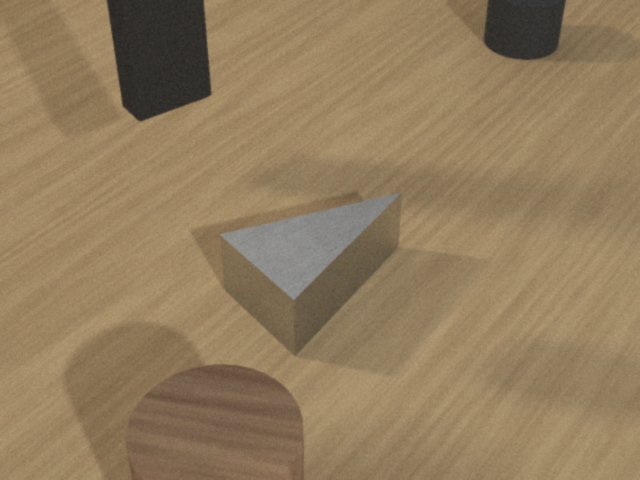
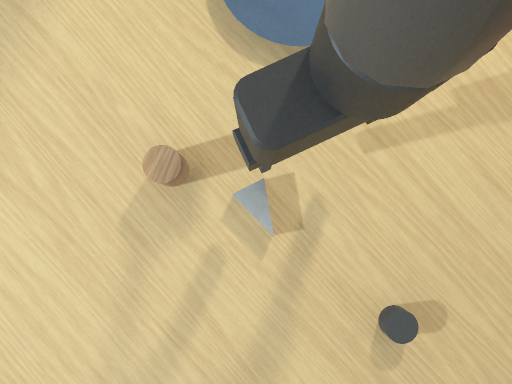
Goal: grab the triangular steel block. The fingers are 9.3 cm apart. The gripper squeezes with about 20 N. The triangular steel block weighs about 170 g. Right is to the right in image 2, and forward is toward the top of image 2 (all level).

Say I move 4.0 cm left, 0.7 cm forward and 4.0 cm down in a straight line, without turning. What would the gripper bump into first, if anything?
Nothing
